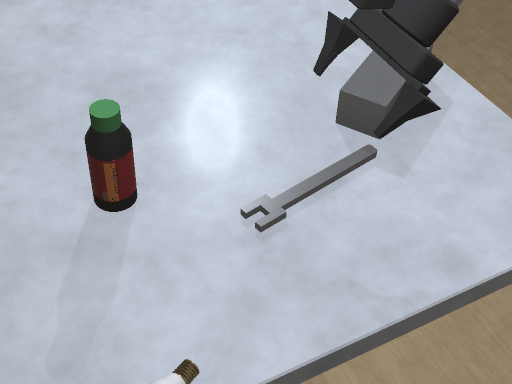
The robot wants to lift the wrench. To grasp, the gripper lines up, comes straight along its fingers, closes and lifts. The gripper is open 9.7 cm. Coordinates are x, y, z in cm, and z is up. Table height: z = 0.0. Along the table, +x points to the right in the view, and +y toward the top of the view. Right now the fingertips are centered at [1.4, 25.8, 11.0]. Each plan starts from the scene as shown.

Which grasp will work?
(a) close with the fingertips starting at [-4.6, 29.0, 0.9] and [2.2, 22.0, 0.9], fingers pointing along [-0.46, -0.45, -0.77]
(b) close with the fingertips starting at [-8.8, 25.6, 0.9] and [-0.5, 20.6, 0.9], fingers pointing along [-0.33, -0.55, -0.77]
(a)
